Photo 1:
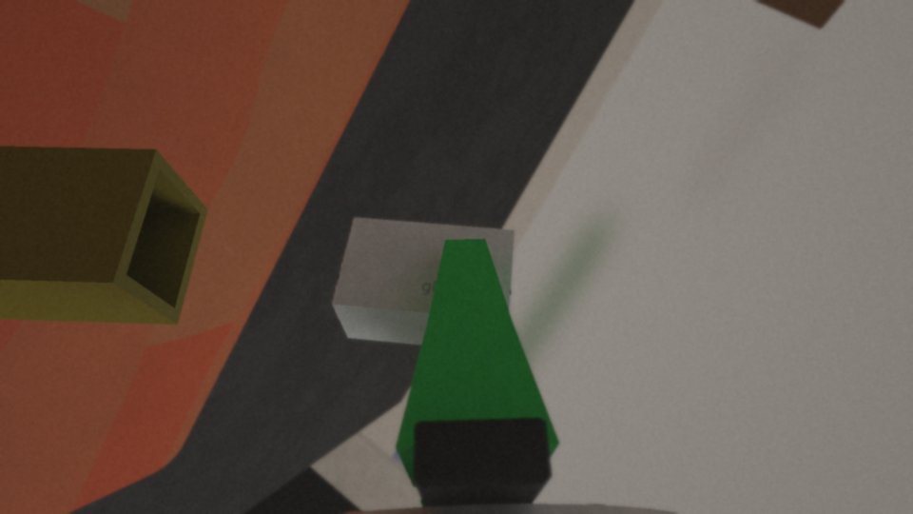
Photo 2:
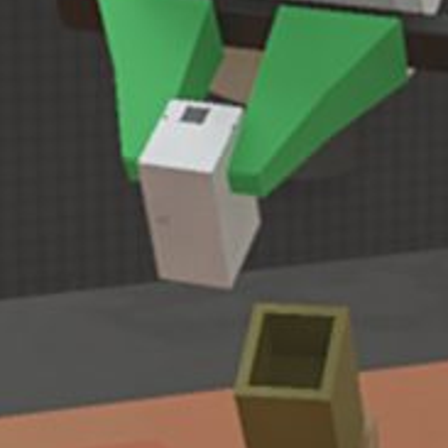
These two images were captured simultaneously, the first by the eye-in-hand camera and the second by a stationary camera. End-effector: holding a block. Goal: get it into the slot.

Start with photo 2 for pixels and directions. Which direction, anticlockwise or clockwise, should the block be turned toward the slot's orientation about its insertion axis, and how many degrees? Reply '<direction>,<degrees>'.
anticlockwise,6.8

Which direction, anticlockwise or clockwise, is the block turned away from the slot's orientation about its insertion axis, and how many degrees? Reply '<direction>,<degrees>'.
clockwise,6.8

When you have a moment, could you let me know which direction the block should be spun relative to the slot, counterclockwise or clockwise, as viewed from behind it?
Counterclockwise

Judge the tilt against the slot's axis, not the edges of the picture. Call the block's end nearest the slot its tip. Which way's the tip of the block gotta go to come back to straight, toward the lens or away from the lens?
Away

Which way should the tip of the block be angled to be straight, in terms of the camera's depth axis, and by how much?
Away from the camera, 3.5°

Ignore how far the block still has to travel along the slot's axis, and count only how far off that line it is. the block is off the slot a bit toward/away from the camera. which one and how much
away, 5.4 mm

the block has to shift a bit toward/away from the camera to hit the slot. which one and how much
toward, 5.4 mm

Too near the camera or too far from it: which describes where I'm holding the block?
Too far from it.

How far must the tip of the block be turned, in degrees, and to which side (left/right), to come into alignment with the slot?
2.0 degrees, right

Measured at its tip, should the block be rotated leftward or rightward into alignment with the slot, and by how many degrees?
Rightward, 2.0°

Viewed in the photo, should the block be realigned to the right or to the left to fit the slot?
Right

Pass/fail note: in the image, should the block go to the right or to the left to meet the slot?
To the right
